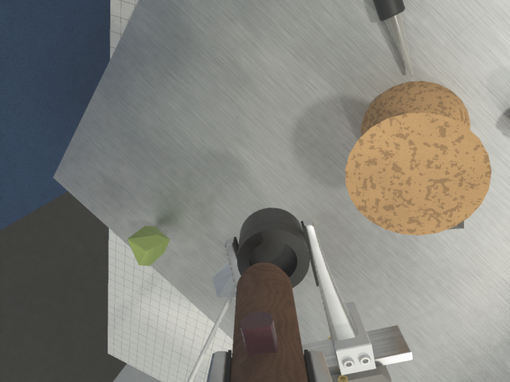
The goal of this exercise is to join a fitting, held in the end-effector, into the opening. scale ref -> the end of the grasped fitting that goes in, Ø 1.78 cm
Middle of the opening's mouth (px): [273, 262]
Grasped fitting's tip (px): [263, 281]
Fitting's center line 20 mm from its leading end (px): [265, 312]
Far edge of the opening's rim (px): [274, 282]
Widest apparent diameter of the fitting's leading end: 42 px
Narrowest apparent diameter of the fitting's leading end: 37 px
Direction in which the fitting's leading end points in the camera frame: [0.00, -0.32, 0.95]
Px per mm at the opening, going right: 2.4
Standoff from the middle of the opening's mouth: 11.3 mm
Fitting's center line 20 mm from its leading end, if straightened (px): [264, 313]
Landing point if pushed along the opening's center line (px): [263, 266]
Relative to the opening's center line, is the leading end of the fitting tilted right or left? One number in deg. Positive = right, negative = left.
-1
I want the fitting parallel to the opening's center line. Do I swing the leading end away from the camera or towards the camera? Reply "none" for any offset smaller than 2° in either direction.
none
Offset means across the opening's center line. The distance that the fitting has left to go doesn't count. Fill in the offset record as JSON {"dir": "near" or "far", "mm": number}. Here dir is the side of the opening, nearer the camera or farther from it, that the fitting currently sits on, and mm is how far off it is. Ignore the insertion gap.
{"dir": "far", "mm": 1.7}
